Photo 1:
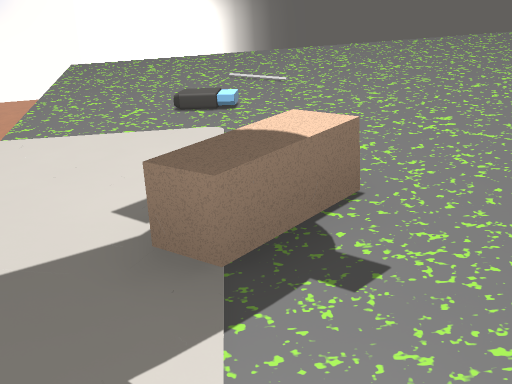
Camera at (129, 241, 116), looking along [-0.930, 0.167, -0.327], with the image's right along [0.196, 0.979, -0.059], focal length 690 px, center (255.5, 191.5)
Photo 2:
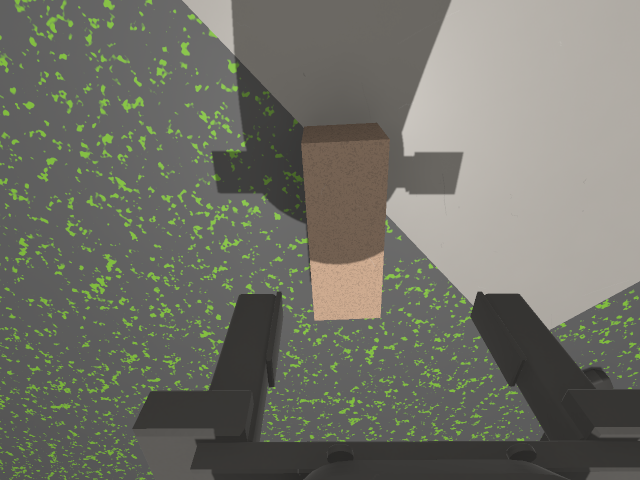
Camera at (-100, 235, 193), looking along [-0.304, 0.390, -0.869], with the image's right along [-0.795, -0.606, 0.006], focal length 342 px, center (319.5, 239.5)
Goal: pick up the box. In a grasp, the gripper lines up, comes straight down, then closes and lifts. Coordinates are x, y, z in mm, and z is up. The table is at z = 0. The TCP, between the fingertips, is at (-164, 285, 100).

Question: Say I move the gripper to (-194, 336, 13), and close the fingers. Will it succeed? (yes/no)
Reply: yes

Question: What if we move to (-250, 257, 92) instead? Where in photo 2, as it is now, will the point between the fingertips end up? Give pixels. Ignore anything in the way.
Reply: (574, 346)

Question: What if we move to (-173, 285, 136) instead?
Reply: (421, 407)

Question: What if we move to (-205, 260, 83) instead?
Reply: (488, 284)

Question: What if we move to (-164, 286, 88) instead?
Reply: (371, 285)

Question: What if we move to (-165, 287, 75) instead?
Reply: (367, 268)

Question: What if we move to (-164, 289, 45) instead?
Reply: (355, 236)

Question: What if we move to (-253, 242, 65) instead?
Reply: (568, 286)

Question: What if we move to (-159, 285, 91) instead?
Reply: (362, 279)
